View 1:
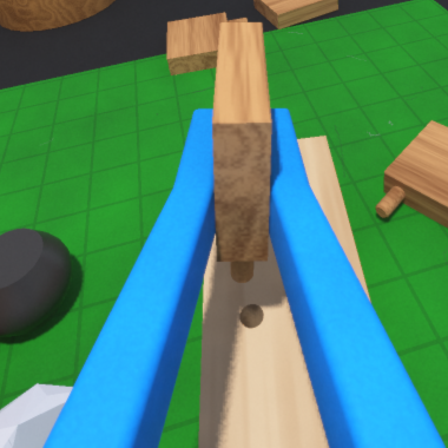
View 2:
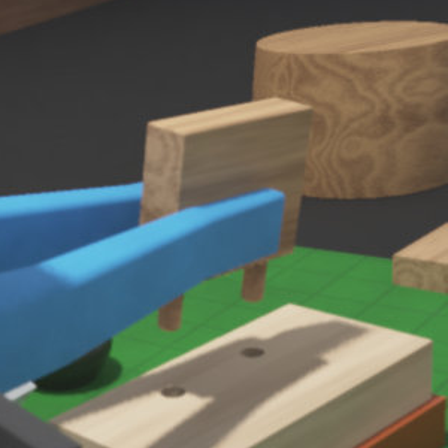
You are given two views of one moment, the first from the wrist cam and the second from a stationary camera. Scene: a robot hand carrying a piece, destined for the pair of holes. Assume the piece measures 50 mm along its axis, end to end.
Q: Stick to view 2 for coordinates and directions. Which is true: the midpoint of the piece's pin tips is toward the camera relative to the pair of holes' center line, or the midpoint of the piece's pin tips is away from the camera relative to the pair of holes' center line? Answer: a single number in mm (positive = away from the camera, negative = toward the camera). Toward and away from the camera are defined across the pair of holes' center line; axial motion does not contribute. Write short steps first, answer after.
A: View 2: bottom at (211, 312), pair of holes at (213, 371)
View 1: bottom at (241, 225), pair of holes at (248, 263)
Let g be the gap along the axis, d the offset away from view 2's camera, and s the offset to the right in view 2
s ≈ 0.0 mm
In view 2 it looks 14.6 mm out along the axis: 0.91 g + 0.42 d = 14.6
In view 1 it looks 0.0 mm across the axis (right is positive): -0.57 d + 0.83 s = 0.0
Solving: g = 16.0 mm, d = 0.0 mm
Final answer: 0.0

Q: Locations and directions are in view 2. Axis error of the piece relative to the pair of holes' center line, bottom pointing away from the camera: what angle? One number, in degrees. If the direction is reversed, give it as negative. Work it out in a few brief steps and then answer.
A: If it were straight, the piece would be seen about 68° from end-on
It's seen about 66° from end-on
Its tail end leans 68 - 66 = 2° toward the camera, so its bottom points away from the camera
Final answer: 2

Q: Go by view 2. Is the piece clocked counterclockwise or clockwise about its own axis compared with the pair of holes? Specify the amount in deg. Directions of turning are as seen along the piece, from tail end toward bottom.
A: Clockwise, 2°
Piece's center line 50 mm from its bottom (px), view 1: (241, 64)
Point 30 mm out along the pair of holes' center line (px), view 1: (235, 189)
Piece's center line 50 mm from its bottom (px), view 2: (233, 115)
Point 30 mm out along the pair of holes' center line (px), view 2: (208, 260)
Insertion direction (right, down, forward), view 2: [0.11, 0.94, 0.32]
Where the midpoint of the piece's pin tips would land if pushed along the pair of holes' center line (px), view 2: (213, 371)
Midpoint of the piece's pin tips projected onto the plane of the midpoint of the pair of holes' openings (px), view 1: (248, 263)

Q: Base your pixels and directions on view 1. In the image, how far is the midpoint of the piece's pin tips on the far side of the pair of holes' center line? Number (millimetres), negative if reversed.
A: 0.1

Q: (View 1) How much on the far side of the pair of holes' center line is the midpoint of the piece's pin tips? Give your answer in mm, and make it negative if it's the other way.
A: 0.1

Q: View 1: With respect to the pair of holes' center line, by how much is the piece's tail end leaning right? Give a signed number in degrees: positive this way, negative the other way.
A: 8
